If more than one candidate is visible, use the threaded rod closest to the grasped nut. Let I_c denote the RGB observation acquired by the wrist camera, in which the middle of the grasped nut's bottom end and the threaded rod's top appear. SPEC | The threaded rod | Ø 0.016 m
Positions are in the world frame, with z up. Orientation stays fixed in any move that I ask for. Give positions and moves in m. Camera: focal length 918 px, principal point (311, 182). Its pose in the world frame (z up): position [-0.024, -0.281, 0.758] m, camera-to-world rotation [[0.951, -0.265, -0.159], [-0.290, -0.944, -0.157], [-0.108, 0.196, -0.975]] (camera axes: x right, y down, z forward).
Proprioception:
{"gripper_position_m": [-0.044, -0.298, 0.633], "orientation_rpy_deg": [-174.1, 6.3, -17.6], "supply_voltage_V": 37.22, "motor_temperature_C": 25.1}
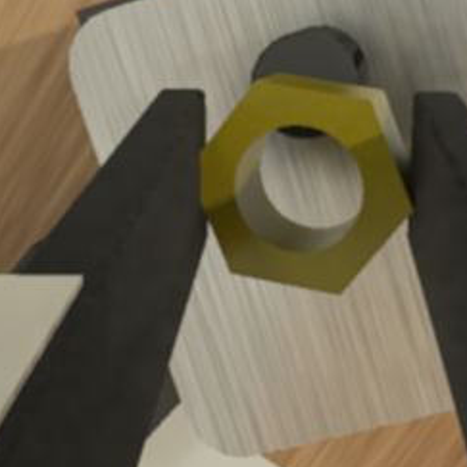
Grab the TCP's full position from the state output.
[-0.044, -0.298, 0.633]
